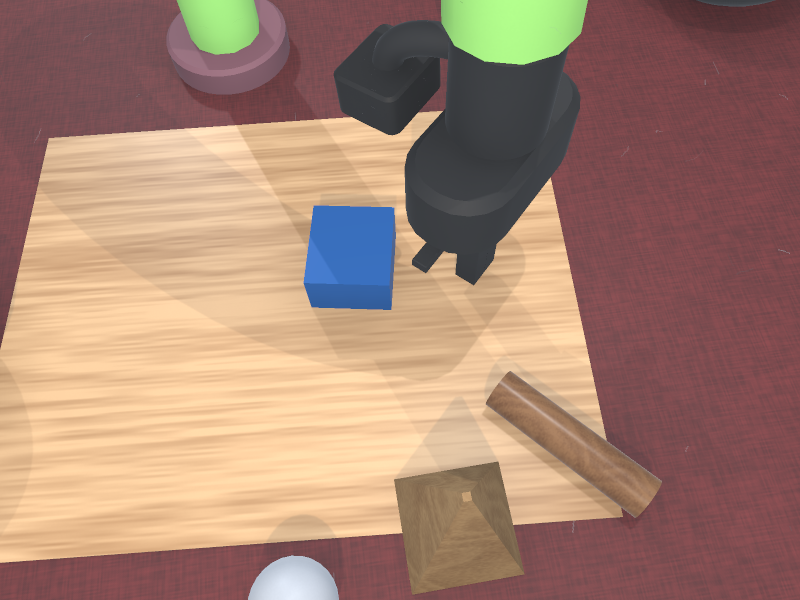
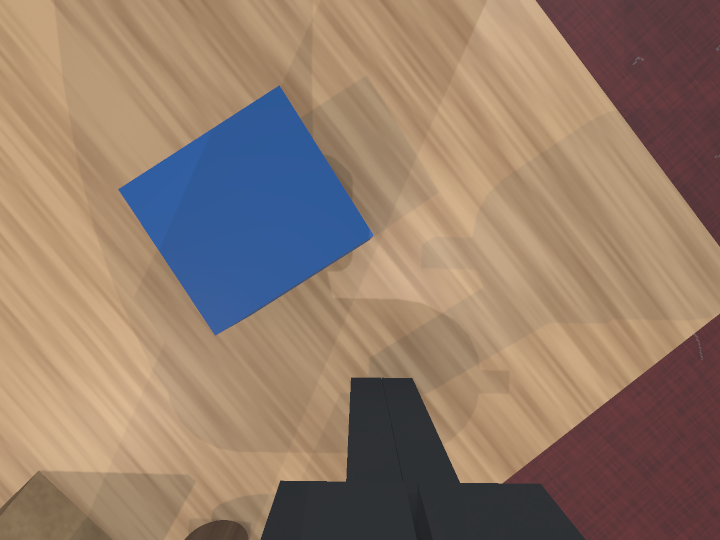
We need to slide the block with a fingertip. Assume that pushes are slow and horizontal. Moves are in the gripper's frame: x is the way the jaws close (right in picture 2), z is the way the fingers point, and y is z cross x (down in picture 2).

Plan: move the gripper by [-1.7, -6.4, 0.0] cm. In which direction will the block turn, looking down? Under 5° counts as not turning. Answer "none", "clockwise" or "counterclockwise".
counterclockwise

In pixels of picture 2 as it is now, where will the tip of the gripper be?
[338, 220]
